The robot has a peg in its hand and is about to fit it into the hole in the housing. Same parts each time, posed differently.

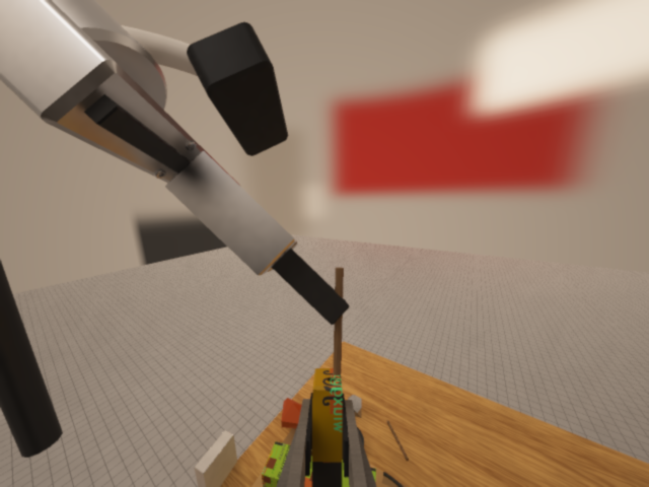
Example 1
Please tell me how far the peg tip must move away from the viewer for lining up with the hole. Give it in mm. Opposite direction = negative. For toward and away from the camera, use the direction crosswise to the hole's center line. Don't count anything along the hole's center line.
0.9
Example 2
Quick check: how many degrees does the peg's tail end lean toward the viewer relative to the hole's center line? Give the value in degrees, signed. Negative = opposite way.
4
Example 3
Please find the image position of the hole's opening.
(331, 379)

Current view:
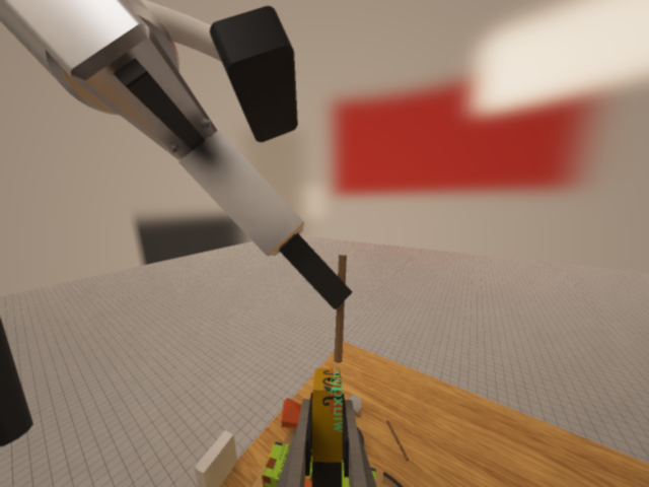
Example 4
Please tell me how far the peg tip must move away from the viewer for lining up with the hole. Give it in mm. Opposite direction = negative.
1.9
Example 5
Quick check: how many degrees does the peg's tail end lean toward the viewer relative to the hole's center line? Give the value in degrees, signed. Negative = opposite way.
-1
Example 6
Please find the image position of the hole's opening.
(331, 379)

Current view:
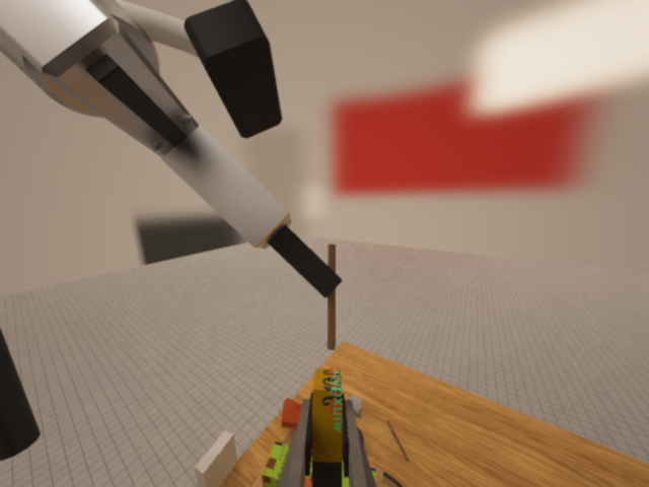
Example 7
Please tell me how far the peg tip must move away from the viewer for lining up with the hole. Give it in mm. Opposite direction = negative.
0.0
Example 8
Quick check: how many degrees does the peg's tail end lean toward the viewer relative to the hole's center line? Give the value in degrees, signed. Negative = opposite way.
0
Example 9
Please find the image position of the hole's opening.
(331, 379)

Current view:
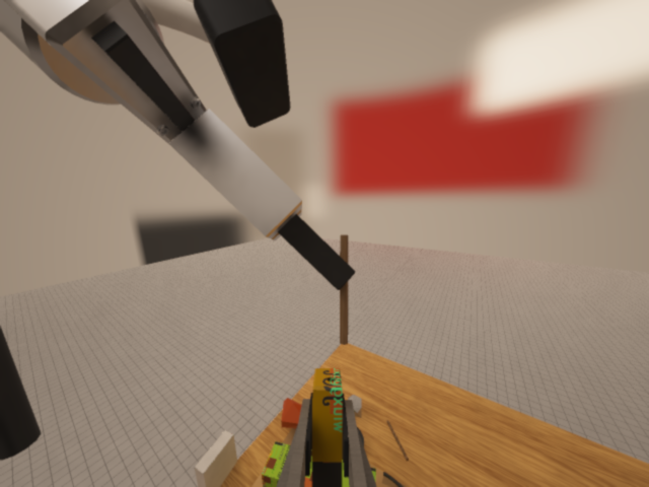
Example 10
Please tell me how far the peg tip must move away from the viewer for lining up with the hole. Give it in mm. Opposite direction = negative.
4.5
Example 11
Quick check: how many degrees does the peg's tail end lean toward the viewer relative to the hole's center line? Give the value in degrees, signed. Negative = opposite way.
0
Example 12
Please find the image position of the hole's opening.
(331, 379)

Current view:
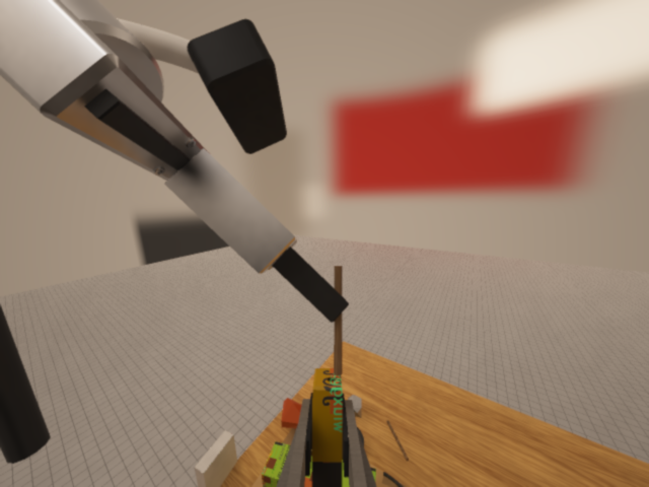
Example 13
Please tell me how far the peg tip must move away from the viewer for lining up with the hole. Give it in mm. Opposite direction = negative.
3.1
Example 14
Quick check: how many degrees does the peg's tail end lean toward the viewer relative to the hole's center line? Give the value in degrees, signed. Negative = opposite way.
0
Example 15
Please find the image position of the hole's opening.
(331, 379)

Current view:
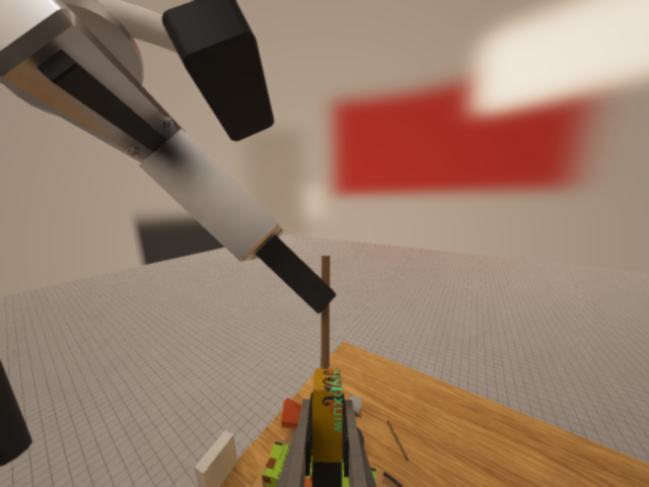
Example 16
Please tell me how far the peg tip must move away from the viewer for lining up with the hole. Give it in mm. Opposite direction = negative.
8.1
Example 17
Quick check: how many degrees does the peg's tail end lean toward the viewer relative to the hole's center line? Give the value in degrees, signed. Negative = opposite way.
0
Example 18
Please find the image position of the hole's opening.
(331, 379)

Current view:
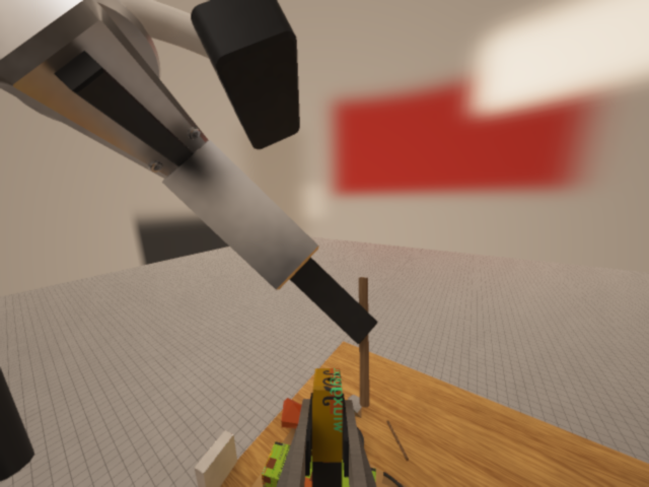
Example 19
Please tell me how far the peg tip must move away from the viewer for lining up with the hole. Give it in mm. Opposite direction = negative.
19.2
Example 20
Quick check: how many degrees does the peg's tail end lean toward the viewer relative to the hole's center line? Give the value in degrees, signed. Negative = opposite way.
-3
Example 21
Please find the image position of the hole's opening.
(331, 379)

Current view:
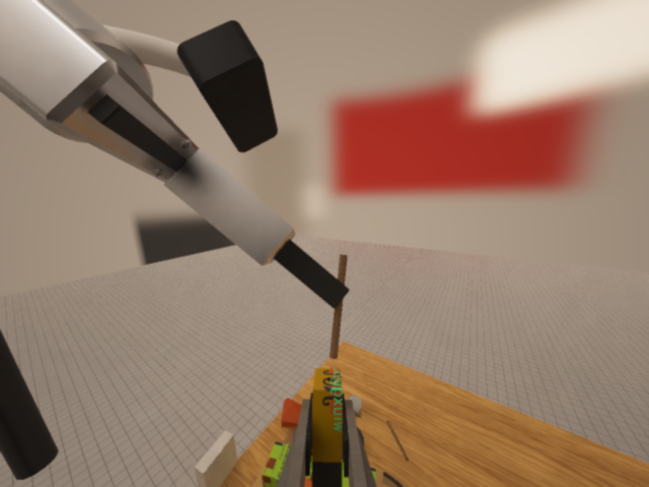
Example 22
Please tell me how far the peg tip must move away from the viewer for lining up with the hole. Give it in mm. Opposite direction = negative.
-1.7
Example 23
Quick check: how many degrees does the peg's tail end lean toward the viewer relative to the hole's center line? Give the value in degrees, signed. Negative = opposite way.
-1
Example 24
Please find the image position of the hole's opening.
(331, 379)
